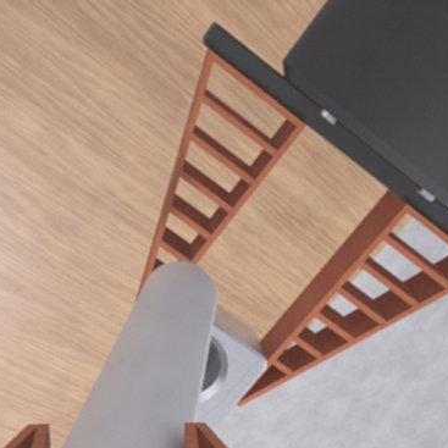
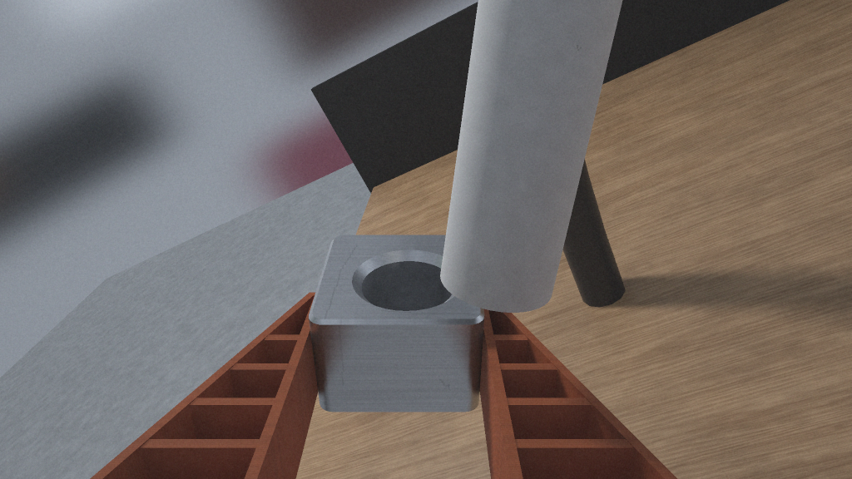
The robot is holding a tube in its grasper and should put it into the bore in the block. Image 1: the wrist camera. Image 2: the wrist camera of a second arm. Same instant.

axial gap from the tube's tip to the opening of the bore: 11 mm
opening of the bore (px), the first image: (186, 366)
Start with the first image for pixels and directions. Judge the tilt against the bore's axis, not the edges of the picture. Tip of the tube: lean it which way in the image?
Left
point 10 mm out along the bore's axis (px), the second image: (407, 238)
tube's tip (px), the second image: (495, 281)
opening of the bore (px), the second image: (407, 277)
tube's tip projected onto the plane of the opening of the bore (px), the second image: (492, 330)
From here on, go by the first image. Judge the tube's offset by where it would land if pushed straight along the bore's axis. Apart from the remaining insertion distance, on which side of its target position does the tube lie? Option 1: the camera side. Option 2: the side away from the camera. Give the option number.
1
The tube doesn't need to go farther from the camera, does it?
Yes, it does.
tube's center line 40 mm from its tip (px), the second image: (537, 58)
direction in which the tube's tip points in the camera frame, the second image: [-0.11, 0.90, 0.42]
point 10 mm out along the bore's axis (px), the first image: (188, 379)
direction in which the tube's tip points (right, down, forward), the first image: [0.13, -0.34, 0.93]
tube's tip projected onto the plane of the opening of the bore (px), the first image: (178, 286)
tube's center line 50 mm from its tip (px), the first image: (158, 360)
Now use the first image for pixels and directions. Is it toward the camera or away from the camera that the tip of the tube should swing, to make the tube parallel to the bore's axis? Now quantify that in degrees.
toward, 1°
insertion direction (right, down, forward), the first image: [0.00, -0.35, 0.94]
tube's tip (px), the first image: (179, 297)
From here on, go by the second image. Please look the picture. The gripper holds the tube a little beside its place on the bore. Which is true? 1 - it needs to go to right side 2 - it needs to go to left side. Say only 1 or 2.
2
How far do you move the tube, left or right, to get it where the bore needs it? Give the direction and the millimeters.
18 mm left
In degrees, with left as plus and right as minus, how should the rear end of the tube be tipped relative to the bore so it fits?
+6°
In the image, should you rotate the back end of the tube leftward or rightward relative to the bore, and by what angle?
Leftward, 6°
